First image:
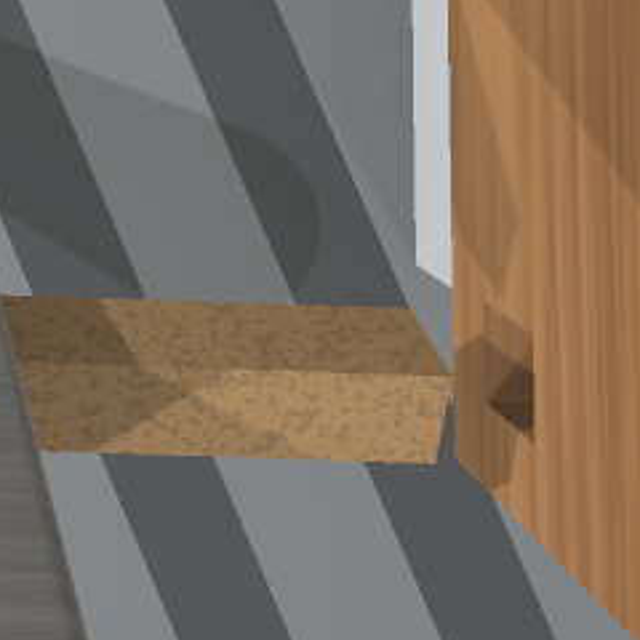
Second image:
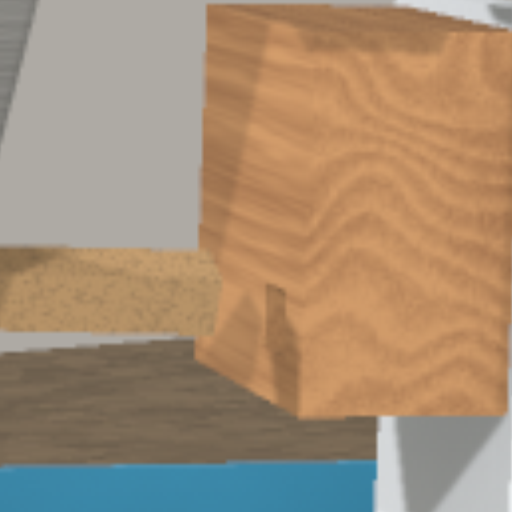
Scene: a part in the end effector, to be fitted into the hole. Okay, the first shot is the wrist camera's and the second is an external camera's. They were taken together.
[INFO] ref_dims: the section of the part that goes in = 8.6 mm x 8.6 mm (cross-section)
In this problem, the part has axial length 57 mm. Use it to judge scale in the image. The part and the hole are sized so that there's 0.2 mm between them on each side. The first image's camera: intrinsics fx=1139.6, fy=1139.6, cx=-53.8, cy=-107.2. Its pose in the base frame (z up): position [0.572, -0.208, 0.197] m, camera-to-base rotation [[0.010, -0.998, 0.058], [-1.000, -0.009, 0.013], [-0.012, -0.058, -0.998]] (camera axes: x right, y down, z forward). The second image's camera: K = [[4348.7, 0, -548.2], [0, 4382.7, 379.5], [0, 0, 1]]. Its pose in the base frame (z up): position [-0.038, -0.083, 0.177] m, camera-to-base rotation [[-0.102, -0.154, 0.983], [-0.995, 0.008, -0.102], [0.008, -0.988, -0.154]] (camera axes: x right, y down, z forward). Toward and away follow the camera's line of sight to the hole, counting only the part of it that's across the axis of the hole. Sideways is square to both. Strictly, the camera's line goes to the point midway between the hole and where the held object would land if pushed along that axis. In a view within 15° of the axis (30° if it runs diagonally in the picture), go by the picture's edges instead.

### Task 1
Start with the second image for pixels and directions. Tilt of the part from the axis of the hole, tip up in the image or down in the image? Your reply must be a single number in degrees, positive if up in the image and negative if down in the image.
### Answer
-1.7
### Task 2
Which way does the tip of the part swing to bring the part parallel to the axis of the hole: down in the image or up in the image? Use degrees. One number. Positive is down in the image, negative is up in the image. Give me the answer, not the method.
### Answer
-1.7
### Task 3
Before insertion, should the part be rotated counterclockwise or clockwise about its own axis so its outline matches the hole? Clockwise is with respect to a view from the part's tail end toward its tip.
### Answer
counterclockwise
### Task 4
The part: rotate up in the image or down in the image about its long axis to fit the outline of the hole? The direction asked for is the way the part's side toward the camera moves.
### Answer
up
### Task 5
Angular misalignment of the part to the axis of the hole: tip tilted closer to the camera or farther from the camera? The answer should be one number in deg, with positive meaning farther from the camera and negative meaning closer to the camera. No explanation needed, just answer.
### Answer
-1.3
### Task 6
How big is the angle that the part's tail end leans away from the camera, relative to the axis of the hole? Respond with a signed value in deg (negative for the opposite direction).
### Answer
1.3
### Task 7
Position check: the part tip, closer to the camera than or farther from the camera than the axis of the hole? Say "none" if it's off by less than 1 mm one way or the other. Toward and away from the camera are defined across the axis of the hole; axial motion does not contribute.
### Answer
none
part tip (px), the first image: (422, 383)
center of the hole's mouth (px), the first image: (508, 369)
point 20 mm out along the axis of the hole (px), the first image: (280, 366)
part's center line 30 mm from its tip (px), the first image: (69, 372)
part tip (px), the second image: (211, 293)
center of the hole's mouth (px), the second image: (275, 319)
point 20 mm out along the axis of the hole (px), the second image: (132, 320)
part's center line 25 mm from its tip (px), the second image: (31, 288)
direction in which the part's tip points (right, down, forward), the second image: [1.00, 0.02, 0.08]
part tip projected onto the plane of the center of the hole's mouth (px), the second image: (276, 292)
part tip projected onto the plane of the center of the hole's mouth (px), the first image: (529, 385)
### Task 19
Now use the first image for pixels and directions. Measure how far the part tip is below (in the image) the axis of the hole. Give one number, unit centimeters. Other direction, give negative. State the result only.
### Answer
0.12
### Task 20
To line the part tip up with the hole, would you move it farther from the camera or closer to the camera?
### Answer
farther
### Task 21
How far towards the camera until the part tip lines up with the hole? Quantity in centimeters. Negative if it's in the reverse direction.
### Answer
-0.35
